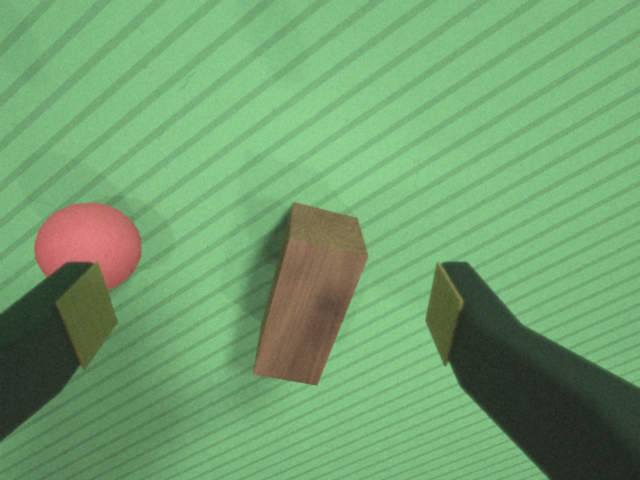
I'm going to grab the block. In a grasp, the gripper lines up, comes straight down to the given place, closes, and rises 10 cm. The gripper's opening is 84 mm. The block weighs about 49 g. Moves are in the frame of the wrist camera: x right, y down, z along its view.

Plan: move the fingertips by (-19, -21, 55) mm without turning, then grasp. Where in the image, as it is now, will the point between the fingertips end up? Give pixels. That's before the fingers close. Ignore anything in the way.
(243, 223)

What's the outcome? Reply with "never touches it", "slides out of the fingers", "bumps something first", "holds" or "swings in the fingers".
bumps something first

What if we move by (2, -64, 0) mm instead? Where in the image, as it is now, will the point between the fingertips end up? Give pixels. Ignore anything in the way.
(281, 49)

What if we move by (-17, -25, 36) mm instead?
(237, 209)

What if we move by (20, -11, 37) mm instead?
(341, 246)

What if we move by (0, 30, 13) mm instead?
(277, 386)
